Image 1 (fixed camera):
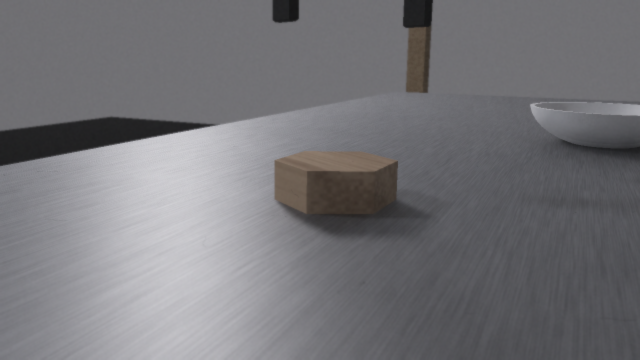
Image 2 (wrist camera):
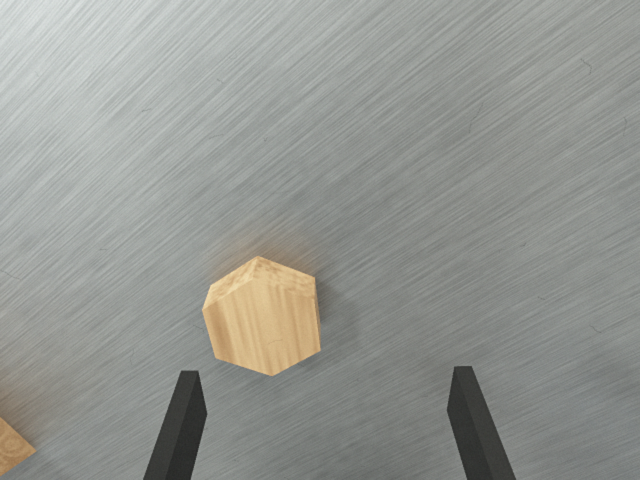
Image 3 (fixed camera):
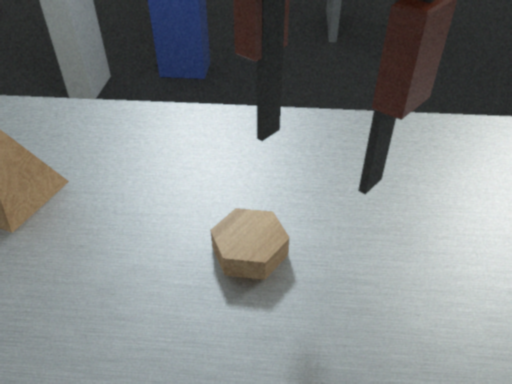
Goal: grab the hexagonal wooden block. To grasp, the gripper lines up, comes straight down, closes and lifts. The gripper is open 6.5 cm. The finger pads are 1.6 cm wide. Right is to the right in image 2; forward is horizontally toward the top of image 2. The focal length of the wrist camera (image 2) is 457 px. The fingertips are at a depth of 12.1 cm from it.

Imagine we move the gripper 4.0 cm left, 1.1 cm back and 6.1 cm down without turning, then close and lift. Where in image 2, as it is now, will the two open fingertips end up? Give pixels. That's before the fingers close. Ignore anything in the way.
[138, 288] and [303, 285]

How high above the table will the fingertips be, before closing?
1.1 cm

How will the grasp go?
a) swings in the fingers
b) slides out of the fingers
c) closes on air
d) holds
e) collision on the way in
e

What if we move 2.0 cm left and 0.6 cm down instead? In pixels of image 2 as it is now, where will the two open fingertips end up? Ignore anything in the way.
[135, 374] and [371, 370]

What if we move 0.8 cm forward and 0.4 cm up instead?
[196, 378] and [457, 374]
